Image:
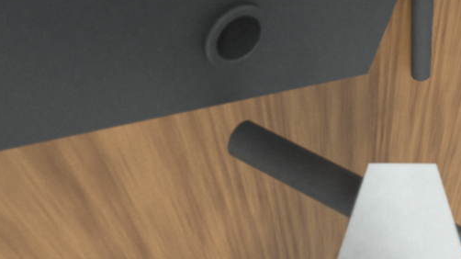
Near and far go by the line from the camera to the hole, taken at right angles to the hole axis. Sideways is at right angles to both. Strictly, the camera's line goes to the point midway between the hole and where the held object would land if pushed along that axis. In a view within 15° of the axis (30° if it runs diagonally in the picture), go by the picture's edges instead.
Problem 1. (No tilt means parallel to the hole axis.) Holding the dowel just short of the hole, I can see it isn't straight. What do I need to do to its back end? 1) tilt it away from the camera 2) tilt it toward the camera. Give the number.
2
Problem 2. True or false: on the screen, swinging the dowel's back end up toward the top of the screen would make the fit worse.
True
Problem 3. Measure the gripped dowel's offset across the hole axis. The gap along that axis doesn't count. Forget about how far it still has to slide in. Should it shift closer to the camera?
Yes
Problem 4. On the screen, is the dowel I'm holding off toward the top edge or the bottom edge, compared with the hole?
bottom
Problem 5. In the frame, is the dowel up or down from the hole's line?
It's down from the line in the frame.
